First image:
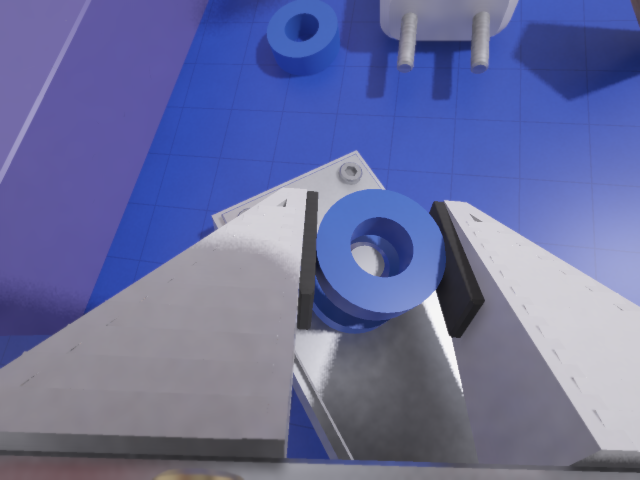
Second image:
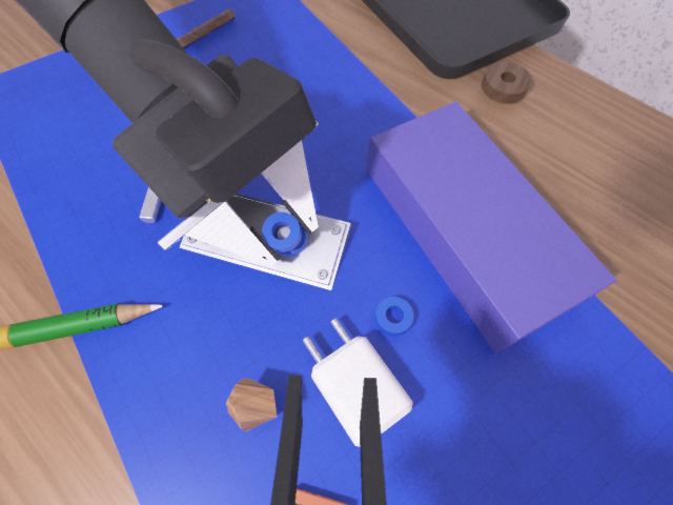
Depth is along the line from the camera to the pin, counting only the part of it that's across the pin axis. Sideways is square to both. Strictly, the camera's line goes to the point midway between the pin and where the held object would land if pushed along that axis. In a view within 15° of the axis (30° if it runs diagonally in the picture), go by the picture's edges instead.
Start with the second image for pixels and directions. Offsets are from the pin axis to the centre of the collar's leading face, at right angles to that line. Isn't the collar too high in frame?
No
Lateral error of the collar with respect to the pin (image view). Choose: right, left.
Left
